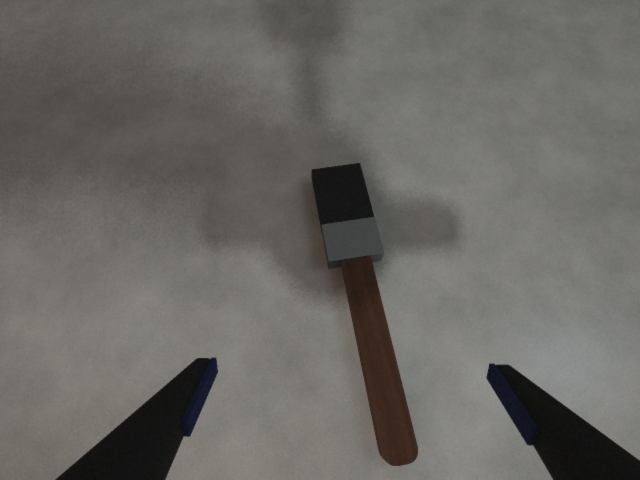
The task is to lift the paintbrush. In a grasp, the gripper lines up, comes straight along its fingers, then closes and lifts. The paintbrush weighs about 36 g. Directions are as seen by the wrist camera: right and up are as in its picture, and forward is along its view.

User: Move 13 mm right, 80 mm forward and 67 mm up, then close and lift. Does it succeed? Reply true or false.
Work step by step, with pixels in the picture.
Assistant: Open fingertips: (280, 201) and (443, 203)
Their height above the table: 35 mm
Way in: clear.
Between the pads: nothing. They close 27 mm to the side of it.
Answer: false

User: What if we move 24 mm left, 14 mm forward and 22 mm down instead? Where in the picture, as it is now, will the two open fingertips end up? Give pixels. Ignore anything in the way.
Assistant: (167, 407) and (408, 413)

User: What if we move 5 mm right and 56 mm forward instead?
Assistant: (258, 325) and (443, 329)

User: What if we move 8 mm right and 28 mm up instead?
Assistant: (240, 287) and (510, 292)
